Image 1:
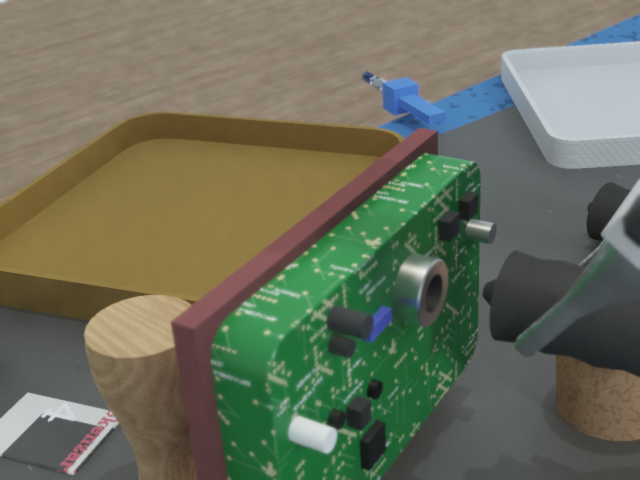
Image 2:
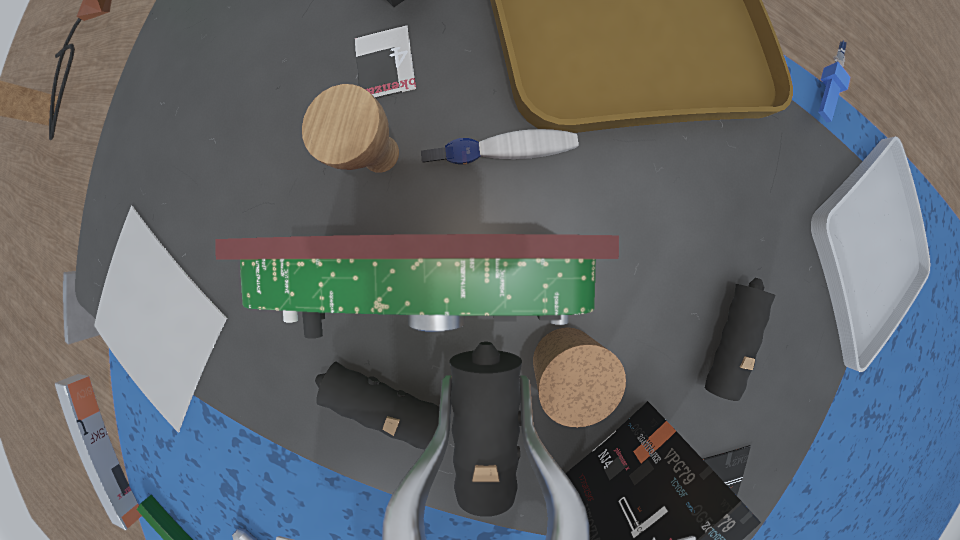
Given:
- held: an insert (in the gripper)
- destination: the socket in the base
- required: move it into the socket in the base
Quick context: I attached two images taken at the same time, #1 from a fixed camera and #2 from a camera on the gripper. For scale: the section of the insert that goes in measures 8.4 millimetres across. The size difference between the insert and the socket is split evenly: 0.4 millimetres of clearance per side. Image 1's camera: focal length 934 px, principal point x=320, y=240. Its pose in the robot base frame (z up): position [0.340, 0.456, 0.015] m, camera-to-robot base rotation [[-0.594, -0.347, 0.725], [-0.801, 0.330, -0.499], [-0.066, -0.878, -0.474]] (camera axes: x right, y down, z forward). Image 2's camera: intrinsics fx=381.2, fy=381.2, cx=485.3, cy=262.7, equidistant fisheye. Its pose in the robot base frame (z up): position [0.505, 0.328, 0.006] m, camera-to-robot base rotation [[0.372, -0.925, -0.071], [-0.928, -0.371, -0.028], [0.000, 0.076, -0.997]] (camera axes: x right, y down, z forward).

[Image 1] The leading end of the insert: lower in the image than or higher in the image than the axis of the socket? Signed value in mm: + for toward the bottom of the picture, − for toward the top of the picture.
-3.6
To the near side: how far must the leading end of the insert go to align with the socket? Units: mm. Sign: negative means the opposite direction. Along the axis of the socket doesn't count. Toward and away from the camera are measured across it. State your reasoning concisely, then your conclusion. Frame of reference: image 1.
Image 1: tip at x=485, y=290, socket at x=434, y=293
Image 2: tip at x=485, y=343, socket at x=436, y=324
Let g be the gap along the axis, d the offset away from image 1's camera, and s the offset downward in image 1
s ≈ -3.6 mm
In image 1 it looks 11.8 mm out along the axis: 0.93 g + 0.37 d = 11.8
In image 2 it looks 14.6 mm across the axis (right is positive): 0.89 d - 0.45 s = 14.6
Solving: g = 6.9 mm, d = 14.6 mm
Final answer: 14.6
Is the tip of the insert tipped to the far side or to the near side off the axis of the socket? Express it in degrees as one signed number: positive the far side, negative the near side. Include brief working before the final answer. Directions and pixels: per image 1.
If it were straight, the insert would be seen about 71° from end-on
It's seen about 71° from end-on
Its back end leans 71 - 71 = 0°
Final answer: 0
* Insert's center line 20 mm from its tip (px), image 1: x=567, y=309
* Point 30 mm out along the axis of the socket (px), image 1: x=561, y=325
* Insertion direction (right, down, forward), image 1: [-0.85, -0.20, 0.49]
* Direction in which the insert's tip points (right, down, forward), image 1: [-0.85, -0.20, 0.49]
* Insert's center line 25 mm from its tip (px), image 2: x=485, y=416
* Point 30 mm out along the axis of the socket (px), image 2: x=439, y=418
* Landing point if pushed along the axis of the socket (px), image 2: x=485, y=321
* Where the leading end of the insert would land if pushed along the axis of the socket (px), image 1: x=459, y=283
